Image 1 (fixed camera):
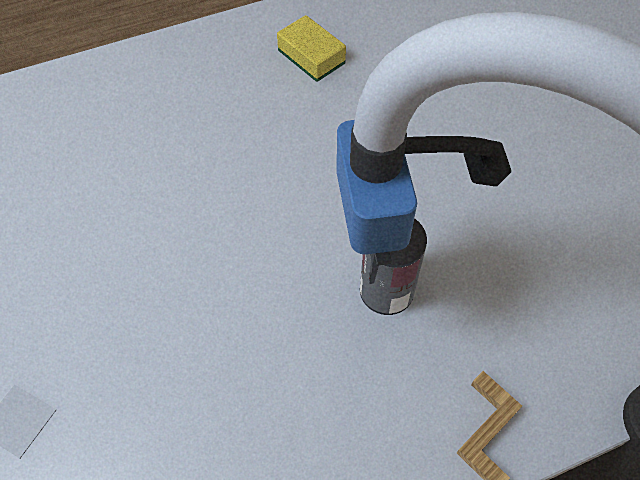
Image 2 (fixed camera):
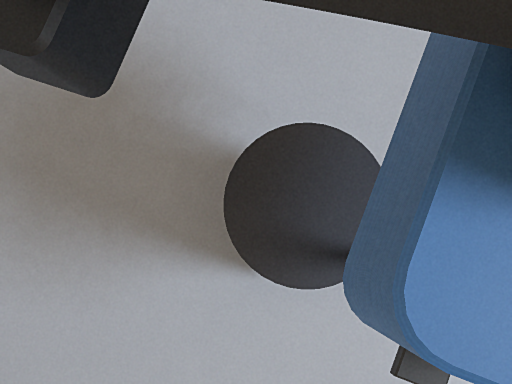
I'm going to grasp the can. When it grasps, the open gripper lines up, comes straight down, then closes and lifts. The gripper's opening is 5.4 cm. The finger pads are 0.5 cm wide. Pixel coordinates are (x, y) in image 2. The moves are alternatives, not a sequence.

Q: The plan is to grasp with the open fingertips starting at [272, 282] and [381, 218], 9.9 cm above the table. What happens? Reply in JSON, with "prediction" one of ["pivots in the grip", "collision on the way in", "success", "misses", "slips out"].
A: {"prediction": "collision on the way in"}

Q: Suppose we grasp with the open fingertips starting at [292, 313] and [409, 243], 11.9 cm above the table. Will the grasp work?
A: No.

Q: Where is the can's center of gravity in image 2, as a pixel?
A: [297, 214]
